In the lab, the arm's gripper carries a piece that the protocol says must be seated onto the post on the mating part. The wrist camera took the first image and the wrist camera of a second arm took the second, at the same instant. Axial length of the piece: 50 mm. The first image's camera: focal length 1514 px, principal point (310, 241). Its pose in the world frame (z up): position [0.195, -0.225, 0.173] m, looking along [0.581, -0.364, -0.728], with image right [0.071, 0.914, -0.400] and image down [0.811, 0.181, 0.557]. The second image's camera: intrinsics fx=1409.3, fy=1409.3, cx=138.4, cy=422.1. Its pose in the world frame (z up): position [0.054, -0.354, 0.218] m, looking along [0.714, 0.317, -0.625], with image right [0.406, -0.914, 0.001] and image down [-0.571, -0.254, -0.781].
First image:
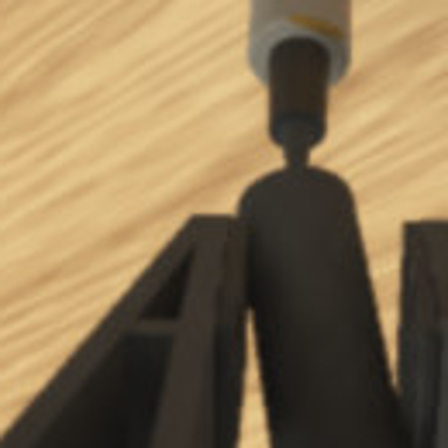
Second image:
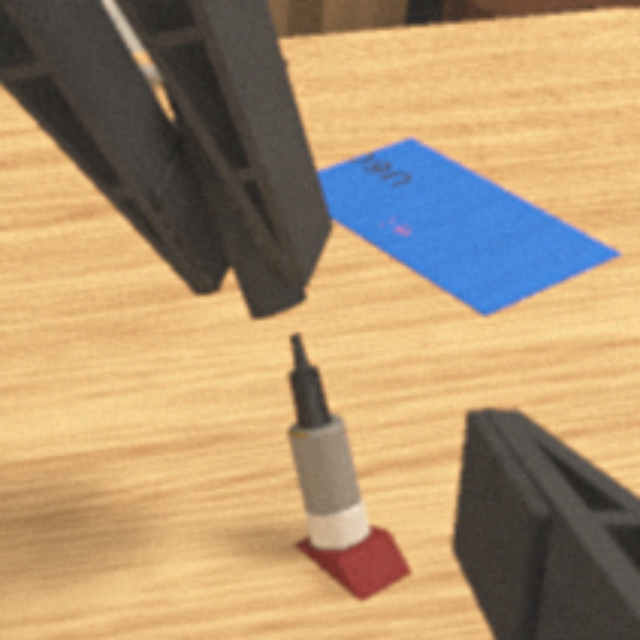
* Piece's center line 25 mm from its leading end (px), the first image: (329, 399)
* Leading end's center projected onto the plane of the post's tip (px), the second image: (286, 340)
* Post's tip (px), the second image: (294, 334)
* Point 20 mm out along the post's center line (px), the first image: (291, 327)
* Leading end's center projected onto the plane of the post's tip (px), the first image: (296, 159)
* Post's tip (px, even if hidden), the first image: (295, 182)
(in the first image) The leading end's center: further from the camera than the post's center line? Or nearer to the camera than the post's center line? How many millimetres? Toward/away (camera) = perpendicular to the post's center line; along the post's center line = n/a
Nearer, 3.5 mm
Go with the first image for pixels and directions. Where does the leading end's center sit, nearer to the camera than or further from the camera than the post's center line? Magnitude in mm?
Nearer, 3.5 mm
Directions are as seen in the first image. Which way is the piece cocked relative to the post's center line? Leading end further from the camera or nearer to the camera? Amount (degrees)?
Further, 0.8°
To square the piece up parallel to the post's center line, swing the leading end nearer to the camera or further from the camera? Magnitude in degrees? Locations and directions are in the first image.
Nearer, 0.8°
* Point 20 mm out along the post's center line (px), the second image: (273, 240)
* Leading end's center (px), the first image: (294, 206)
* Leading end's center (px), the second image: (279, 308)
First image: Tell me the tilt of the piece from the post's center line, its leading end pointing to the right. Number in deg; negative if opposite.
-8.6
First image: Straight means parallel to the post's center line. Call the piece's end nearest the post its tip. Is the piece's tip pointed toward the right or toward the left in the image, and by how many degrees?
Toward the left, 8.6°
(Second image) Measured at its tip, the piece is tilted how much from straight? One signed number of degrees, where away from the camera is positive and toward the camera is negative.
-3.9°
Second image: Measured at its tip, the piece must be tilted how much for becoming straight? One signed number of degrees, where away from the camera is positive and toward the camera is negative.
+3.9°
